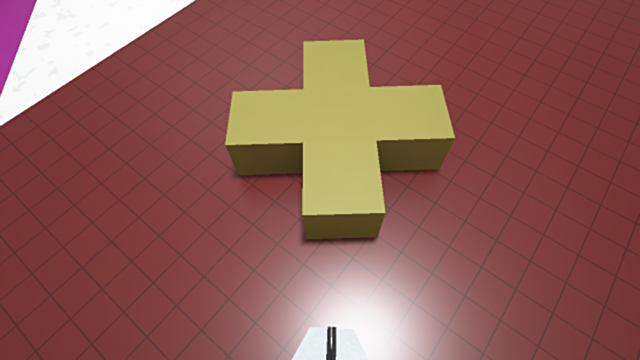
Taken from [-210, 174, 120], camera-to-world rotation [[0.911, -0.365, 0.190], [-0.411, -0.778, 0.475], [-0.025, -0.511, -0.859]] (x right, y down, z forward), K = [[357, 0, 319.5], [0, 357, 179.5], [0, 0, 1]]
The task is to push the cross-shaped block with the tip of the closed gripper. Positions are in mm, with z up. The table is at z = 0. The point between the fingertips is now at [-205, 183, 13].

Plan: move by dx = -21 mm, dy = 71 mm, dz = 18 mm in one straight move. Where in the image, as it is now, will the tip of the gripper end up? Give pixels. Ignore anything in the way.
[172, 145]

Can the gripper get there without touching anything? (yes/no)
yes

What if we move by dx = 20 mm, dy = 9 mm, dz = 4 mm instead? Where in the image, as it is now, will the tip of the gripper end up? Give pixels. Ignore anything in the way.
[381, 286]

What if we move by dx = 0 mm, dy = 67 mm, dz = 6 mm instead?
[249, 153]

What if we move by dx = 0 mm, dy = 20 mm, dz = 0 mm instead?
[303, 282]

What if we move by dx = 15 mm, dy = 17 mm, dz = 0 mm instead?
[352, 270]

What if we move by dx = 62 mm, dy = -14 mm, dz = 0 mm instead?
[549, 300]
